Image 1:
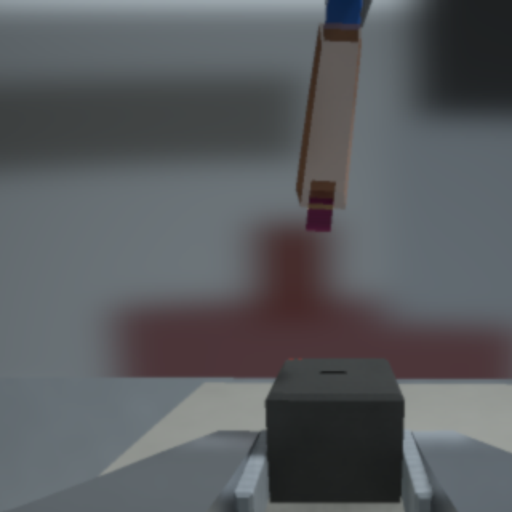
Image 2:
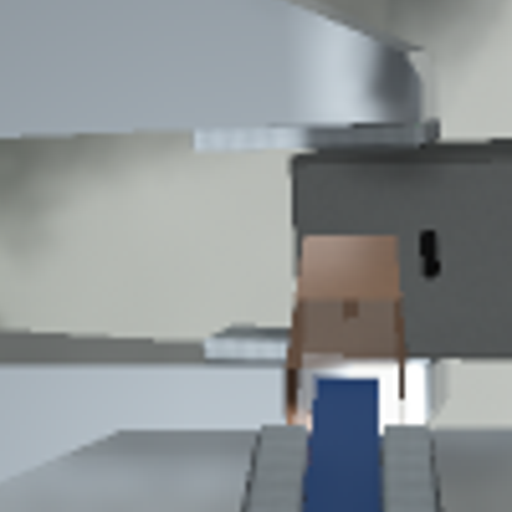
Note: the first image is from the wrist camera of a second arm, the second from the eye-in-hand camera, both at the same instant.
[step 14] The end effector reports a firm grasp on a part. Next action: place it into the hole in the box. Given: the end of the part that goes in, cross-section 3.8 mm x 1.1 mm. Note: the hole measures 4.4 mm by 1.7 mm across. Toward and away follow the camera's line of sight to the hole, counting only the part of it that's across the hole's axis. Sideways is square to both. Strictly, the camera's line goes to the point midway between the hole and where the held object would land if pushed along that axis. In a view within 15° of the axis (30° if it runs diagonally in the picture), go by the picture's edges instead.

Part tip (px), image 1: (318, 230)
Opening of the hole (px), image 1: (333, 372)
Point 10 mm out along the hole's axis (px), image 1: (333, 308)
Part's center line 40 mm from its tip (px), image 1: (341, 31)
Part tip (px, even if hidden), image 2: (350, 267)
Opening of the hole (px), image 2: (429, 254)
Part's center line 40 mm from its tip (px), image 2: (346, 437)
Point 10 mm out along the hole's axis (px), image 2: (397, 271)
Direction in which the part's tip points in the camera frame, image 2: [-0.01, -0.25, 0.97]
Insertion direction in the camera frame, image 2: [0.30, -0.18, 0.94]
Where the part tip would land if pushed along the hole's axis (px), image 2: (428, 229)
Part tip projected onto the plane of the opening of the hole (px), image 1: (318, 372)
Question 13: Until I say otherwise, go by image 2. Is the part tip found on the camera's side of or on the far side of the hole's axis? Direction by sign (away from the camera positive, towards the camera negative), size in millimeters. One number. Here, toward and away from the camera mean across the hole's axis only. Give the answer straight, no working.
-1.0
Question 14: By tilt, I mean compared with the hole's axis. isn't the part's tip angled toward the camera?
no
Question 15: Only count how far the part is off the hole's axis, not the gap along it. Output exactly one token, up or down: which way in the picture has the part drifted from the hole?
up
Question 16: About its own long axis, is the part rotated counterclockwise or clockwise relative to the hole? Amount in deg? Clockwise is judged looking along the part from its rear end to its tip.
Can't tell exactly from this view: probably between 11 deg clockwise and 19 deg counterclockwise. I'd look again from closer, or from another side.
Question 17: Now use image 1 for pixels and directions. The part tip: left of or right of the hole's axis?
Left
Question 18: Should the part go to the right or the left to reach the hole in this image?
The right
